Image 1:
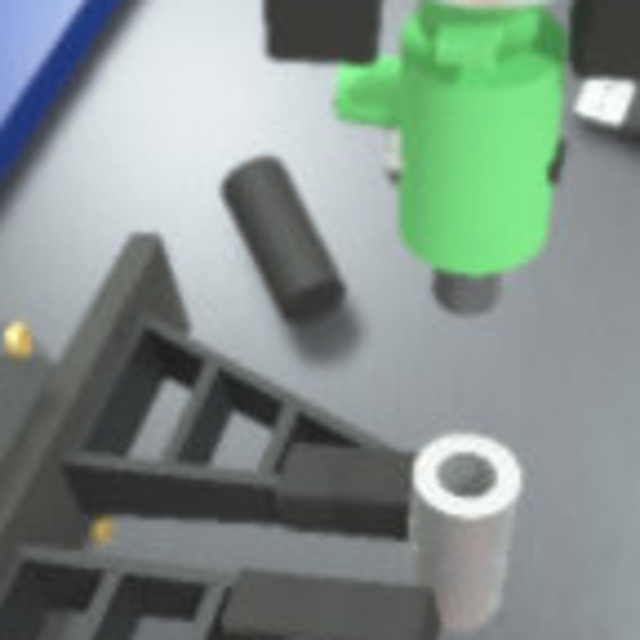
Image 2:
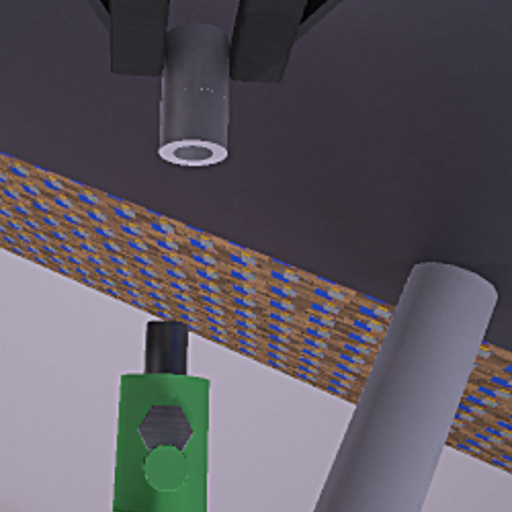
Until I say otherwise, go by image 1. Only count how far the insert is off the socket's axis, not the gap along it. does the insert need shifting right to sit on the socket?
yes
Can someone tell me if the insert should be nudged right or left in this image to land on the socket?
It should be nudged right.
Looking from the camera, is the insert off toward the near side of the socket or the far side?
Near side
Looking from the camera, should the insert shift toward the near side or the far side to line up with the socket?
Far side
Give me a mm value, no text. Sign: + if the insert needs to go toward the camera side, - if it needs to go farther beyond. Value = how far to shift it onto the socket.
-3.5
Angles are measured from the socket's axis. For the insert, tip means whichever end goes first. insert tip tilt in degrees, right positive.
2
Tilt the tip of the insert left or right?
Left
